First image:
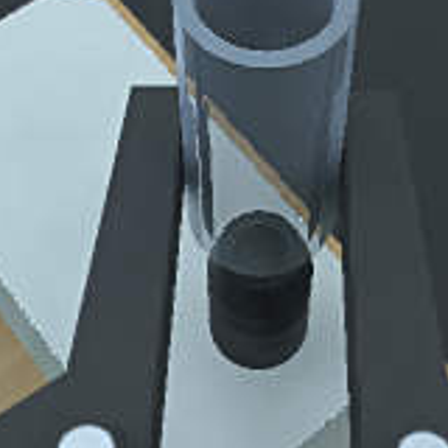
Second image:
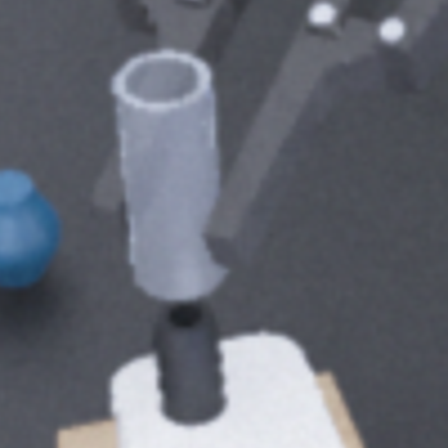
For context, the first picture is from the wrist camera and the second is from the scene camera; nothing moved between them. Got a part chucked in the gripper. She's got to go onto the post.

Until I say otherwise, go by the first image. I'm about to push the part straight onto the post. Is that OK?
Yes. It's lined up and straight, so slide it straight on.
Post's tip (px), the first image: (260, 249)
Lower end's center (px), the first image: (261, 207)
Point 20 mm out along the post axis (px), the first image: (262, 177)
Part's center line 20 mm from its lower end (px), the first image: (262, 126)
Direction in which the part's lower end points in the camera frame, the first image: [-0.02, 0.63, 0.77]
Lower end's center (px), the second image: (180, 271)
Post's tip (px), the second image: (184, 316)
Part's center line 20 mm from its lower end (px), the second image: (172, 192)
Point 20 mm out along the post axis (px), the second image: (177, 238)
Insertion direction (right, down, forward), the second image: [0.09, 0.79, 0.61]
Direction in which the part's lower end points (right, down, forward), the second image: [0.09, 0.79, 0.61]
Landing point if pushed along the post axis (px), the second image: (184, 316)
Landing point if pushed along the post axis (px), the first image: (260, 248)
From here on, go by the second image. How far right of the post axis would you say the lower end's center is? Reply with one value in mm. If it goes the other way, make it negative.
0
